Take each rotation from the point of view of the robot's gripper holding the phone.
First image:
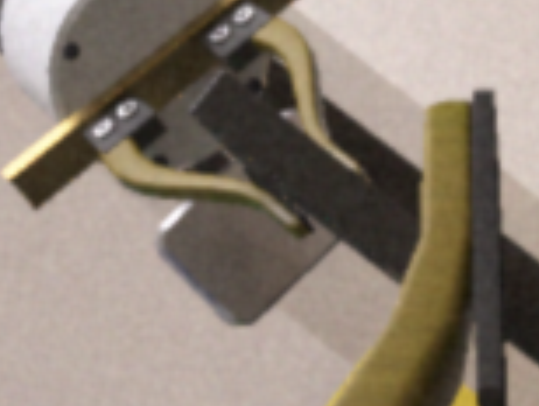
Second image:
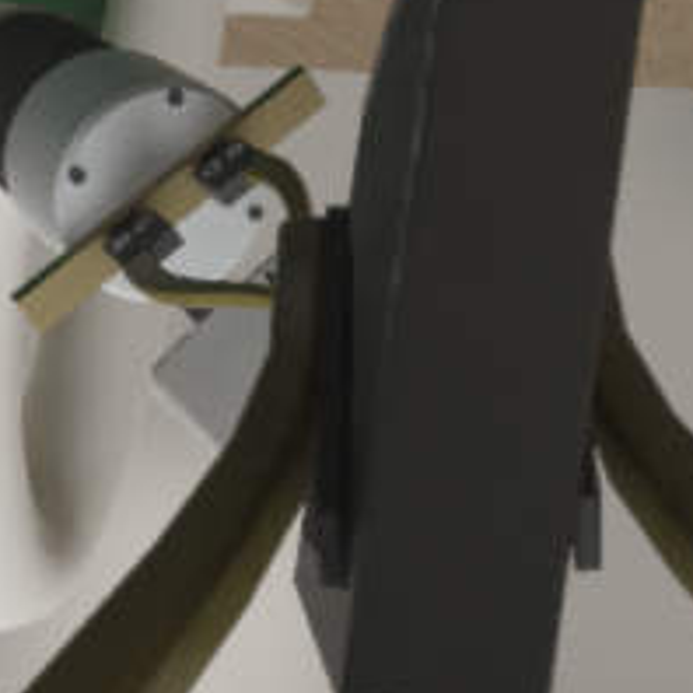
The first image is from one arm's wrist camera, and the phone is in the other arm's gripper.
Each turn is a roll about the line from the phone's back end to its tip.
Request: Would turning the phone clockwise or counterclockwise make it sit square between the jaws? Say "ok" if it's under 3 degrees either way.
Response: Counterclockwise

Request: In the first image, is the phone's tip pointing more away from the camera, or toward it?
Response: Toward
